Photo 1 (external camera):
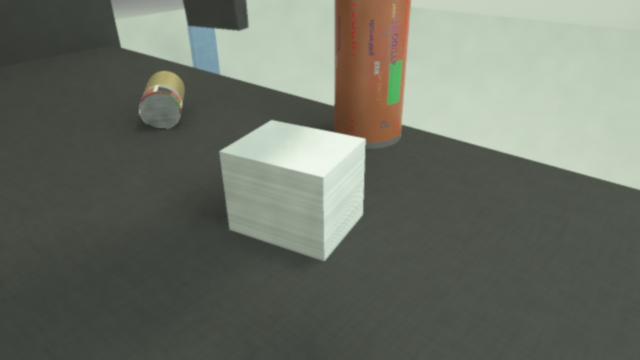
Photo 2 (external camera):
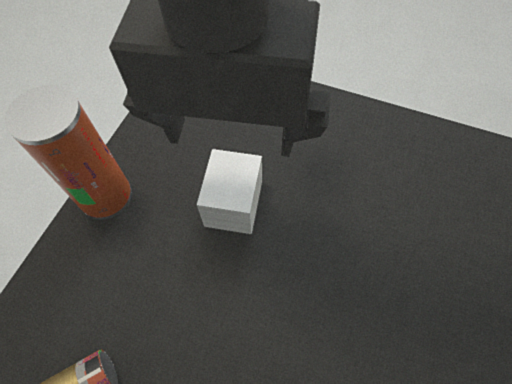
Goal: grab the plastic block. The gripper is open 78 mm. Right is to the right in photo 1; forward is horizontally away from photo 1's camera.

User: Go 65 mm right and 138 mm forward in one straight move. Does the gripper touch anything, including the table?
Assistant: Yes.
